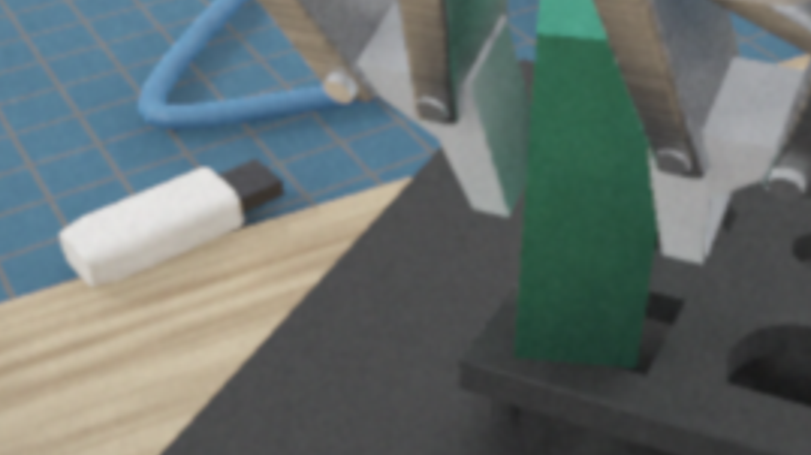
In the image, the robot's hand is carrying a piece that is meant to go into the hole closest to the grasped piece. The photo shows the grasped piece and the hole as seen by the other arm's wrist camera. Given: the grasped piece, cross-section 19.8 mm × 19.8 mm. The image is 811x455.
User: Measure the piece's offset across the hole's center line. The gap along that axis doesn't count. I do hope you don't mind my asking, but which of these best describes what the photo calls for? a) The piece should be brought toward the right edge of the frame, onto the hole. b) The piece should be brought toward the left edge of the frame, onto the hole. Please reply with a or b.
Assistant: a

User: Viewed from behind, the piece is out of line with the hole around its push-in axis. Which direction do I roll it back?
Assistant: Clockwise

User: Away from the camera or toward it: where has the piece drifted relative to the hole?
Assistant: Toward it

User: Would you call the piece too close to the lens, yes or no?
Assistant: Yes

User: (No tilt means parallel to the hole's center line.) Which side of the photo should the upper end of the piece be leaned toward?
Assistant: The left.

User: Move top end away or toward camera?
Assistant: away

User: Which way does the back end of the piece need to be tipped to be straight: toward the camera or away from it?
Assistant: The back end needs to be tipped away from the camera.

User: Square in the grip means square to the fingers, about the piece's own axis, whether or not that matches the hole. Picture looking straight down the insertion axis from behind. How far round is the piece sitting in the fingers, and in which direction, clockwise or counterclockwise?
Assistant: 20.9° counterclockwise

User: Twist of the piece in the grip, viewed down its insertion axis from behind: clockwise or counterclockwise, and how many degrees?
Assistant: Counterclockwise 20.9°
